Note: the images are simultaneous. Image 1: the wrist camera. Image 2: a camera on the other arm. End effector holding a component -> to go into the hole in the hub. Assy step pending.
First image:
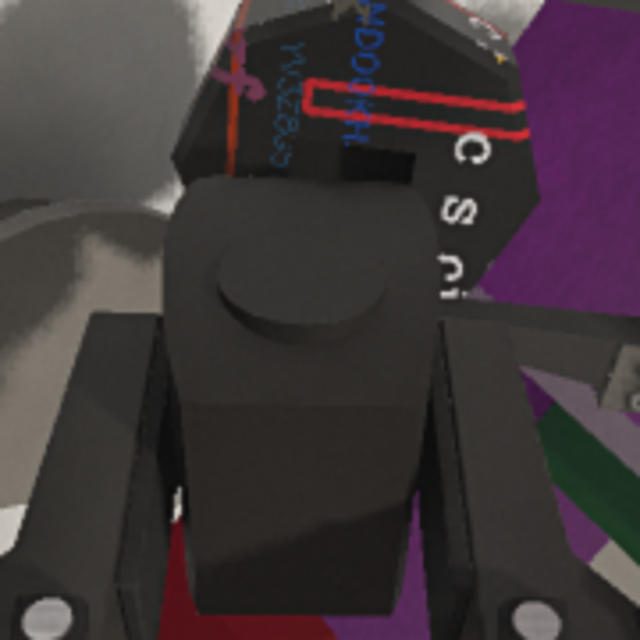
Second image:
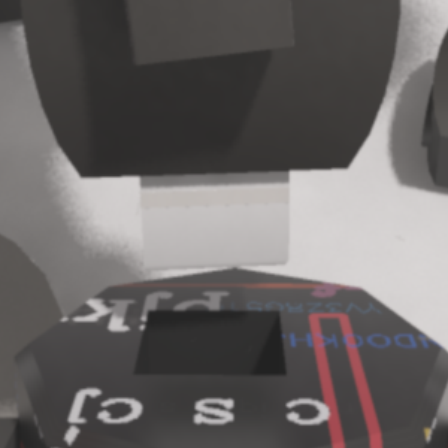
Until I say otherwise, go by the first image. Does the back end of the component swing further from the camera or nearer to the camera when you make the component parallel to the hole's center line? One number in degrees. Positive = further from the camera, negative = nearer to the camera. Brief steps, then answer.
If it were straight, the component would be seen about 30° from end-on
It's seen about 31° from end-on
Its back end leans 31 - 30 = 1° further from the camera, so its tip points nearer to the camera
So: -1

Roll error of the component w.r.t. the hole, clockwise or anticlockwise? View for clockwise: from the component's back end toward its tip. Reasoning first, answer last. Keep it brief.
Across its tip, its midline runs from [243, 232] to [362, 235]
Matched to the hole, that would run from [243, 228] to [361, 239]
So it's rolled about 4° anticlockwise
So: anticlockwise

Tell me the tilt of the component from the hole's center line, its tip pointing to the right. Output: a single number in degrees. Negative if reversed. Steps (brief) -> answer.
Tip at [303, 233]
50 mm back along its center line: [299, 441]
If it were straight, that would be at [283, 435]
The difference has a component of 15.5 px to the right
At about 7.92 px/mm, that's 15.5 / 7.92 = 2.0 mm
Its back end leans asin(2.0 / 50) = 2° that way, so its tip points to the left
So: -2

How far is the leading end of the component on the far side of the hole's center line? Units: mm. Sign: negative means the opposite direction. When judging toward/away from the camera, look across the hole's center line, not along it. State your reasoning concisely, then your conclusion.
The first image: tip at [303, 233], hole at [347, 201]
The second image: tip at [213, 241], hole at [211, 340]
Let g be the gap along the axis, d the offset away from the first image's camera, and s the offset to the right in the first image
s ≈ -7.2 mm
In the first image it looks 5.5 mm out along the axis: 0.47 g + 0.88 d + 0.04 s = 5.5
In the second image it looks 14.9 mm out along the axis: 0.9 g - 0.01 d - 0.44 s = 14.9
Solving: g = 13.0 mm, d = -0.4 mm
So: -0.4

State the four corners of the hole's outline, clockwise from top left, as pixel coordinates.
[292, 138], [416, 153], [397, 259], [282, 246]

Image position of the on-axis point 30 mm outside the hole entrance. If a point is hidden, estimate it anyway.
[344, 296]

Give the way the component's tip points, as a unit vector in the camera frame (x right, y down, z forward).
[-0.03, -0.65, 0.76]

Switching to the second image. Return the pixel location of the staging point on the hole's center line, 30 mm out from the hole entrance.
[211, 146]

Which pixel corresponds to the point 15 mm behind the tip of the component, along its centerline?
[211, 148]

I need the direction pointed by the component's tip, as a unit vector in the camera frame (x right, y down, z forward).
[0.02, 0.96, 0.29]

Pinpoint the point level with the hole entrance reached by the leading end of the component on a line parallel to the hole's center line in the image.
[213, 319]

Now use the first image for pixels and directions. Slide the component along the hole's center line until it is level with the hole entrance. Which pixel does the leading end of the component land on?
[306, 196]
